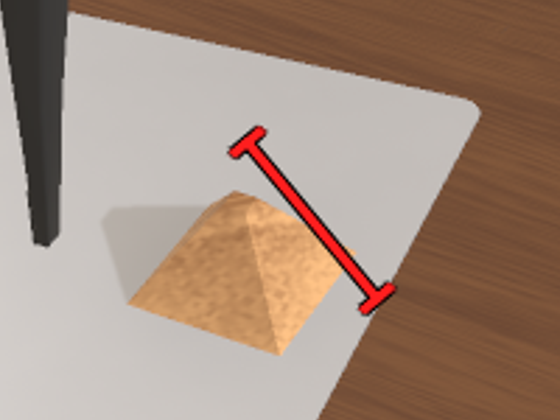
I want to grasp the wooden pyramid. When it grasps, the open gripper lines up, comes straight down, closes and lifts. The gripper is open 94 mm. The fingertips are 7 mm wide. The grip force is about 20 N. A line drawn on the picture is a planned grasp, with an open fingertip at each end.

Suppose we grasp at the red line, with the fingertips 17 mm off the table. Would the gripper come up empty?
Yes
